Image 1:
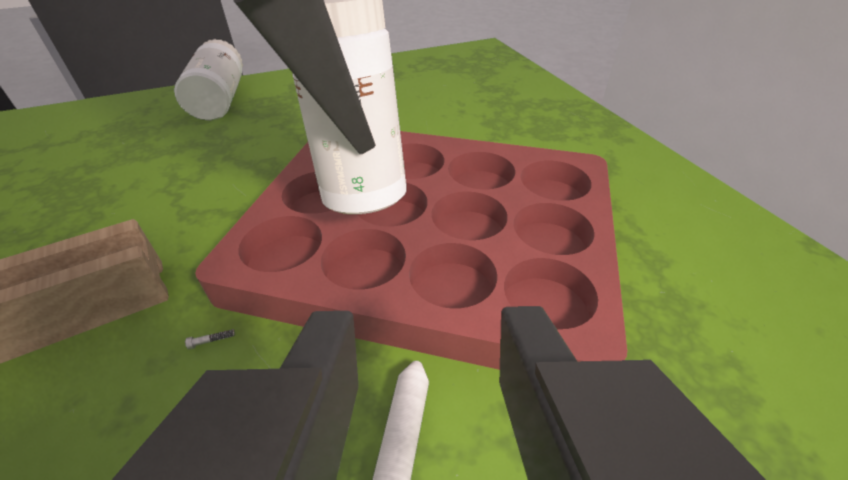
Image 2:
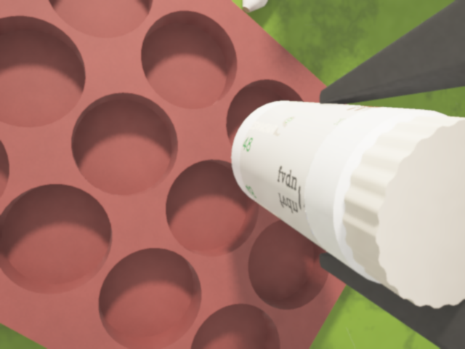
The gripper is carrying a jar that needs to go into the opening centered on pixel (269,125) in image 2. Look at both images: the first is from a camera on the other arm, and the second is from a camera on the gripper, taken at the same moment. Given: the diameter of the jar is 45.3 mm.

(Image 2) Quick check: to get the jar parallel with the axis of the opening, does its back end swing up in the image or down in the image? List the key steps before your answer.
Leading end at x=279, y=154
50 mm back along its center line: x=347, y=178
If it were straight, that would be at x=349, y=145
The difference has a component of 31.6 px down in the image
At about 3.16 px/mm, that's 31.6 / 3.16 = 10.0 mm
Its back end leans asin(10.0 / 50) = 12° that way, so its leading end points up in the image
=> Up
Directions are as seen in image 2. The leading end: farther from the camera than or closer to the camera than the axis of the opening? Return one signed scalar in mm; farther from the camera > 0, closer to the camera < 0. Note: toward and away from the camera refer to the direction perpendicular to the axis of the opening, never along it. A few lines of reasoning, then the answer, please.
Image 2: leading end at x=279, y=154, opening at x=269, y=125
Image 1: leading end at x=364, y=195, opening at x=363, y=257
Let g be the gap along the axis, d the offset away from image 2's camera, and s the offset downward in image 2
s ≈ 14.1 mm
In image 2 it looks 0.6 mm out along the axis: 0.43 g + 0.9 d - 0.07 s = 0.6
In image 1 it looks 32.7 mm out along the axis: 0.71 g - 0.27 d + 0.65 s = 32.7
Solving: g = 28.6 mm, d = -11.9 mm
=> -11.9
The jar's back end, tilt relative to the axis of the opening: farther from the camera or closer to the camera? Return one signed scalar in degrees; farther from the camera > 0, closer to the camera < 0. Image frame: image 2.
-3
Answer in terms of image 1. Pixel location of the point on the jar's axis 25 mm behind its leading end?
x=357, y=151
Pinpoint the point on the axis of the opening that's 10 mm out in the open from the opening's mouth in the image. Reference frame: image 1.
x=361, y=244
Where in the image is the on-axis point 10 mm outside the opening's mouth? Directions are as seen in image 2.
x=278, y=122
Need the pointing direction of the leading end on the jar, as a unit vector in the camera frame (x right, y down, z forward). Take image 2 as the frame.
[-0.31, -0.19, 0.93]
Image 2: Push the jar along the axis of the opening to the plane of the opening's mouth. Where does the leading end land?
x=254, y=157
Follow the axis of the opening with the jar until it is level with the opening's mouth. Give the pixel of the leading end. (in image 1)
x=369, y=234
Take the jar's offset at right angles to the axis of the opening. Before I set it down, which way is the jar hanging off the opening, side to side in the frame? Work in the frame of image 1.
Right
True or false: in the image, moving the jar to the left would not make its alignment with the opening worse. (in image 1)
True
